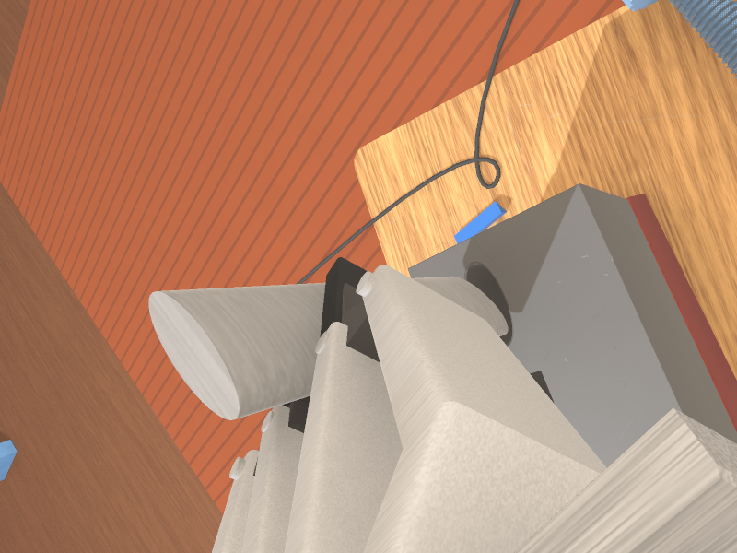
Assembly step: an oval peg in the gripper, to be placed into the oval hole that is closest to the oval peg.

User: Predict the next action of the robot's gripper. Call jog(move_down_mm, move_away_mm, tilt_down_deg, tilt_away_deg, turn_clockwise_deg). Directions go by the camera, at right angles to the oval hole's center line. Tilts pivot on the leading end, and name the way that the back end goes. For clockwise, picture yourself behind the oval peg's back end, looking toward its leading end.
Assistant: jog(0.7, -1.3, 1, 2, 27)
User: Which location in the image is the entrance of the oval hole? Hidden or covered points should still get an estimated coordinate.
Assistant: (488, 304)
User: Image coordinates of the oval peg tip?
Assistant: (476, 305)
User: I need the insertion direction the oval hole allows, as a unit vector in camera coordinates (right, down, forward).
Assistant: [0.58, -0.05, 0.81]
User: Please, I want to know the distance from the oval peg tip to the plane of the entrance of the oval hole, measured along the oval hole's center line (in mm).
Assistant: 8 mm
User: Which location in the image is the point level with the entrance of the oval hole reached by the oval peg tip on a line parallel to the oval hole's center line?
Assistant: (484, 303)
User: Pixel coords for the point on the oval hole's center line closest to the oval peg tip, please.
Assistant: (479, 306)
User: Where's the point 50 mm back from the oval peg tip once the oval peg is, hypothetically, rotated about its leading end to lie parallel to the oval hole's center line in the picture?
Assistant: (406, 319)
